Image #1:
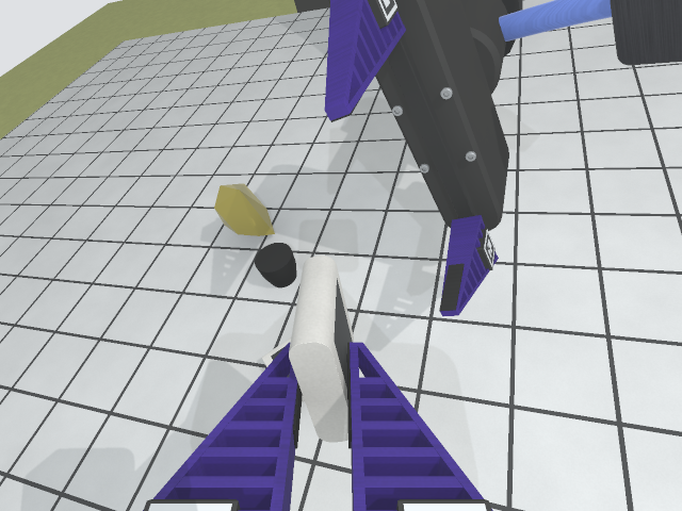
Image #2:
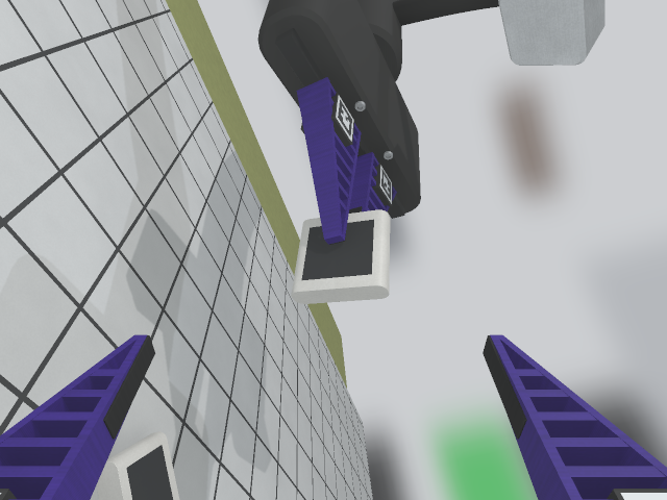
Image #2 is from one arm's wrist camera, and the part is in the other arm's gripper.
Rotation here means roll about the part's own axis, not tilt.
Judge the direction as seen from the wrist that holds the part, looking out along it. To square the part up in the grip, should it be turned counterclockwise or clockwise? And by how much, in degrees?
clockwise, 10.8 deg
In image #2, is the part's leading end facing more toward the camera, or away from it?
toward
